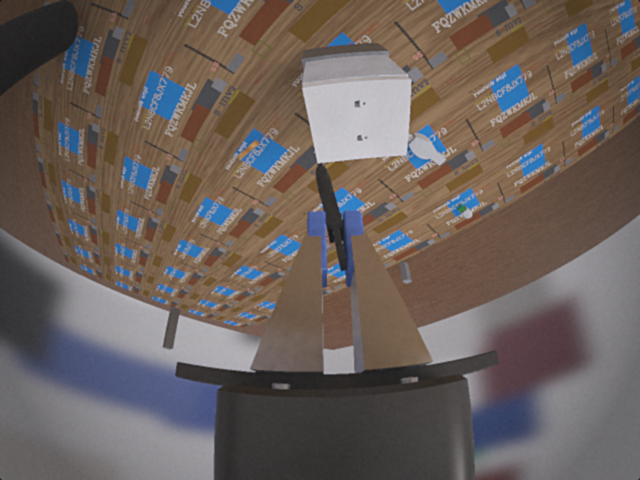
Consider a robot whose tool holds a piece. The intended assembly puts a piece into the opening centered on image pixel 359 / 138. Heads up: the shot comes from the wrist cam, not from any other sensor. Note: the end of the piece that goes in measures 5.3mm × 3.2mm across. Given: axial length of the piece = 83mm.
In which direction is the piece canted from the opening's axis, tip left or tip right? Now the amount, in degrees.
left, 7°

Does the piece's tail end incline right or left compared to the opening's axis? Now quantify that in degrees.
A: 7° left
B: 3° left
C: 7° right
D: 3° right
C

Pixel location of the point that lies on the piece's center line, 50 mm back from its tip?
(331, 213)

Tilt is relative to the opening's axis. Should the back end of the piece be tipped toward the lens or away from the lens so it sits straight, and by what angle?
Away from the lens, 8°

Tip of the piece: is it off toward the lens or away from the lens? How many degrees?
Away from the lens, 8°

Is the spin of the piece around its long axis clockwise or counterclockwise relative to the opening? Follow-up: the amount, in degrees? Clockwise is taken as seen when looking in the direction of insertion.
Hard to tell from this view: somewhere between 6° clockwise and 33° counterclockwise. A closer look or another angle would help.

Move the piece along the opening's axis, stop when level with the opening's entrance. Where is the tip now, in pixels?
(319, 142)

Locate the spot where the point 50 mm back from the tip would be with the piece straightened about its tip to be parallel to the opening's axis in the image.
(320, 225)

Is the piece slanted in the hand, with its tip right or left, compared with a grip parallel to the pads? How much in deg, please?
left, 6°

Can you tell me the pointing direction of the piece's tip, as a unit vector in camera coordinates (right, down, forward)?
[-0.11, -0.70, 0.70]
